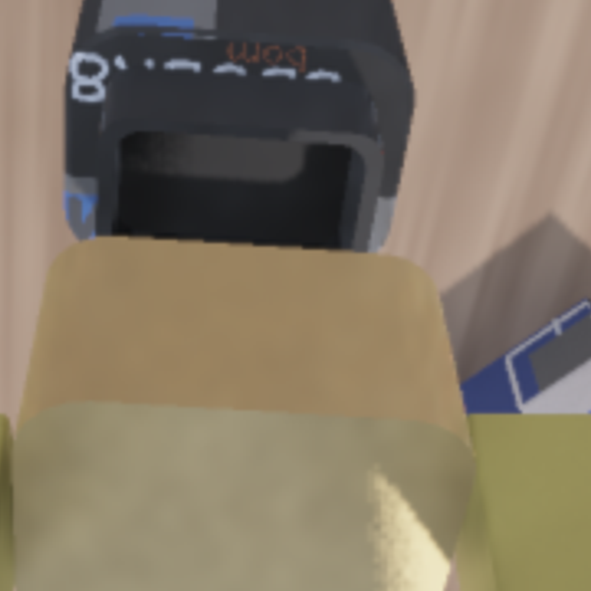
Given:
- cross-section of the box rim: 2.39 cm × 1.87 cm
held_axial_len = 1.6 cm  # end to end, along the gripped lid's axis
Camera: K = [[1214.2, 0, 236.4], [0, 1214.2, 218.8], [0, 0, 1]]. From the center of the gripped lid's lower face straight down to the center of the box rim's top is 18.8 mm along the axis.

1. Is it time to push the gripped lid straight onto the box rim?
Yes. It's lined up and straight, so guide it straight on.
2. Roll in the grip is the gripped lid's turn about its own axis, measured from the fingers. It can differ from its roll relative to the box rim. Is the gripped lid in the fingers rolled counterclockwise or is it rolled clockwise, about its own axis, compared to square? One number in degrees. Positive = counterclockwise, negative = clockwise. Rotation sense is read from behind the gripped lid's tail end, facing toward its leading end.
-5
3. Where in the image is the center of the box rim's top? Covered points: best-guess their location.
(235, 218)
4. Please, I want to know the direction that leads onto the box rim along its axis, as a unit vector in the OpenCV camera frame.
[-0.01, -0.58, 0.81]
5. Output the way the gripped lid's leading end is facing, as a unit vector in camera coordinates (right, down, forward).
[0.00, -0.58, 0.81]
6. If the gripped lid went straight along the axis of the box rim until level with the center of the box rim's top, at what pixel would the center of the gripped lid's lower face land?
(234, 216)
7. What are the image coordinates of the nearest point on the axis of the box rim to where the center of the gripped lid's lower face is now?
(236, 367)
